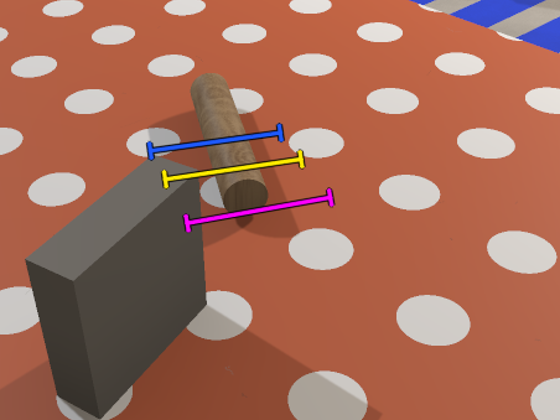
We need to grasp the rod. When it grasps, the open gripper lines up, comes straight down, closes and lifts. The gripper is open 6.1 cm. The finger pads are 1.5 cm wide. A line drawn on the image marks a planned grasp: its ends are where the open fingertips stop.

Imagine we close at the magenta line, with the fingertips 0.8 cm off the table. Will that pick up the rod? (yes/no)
no
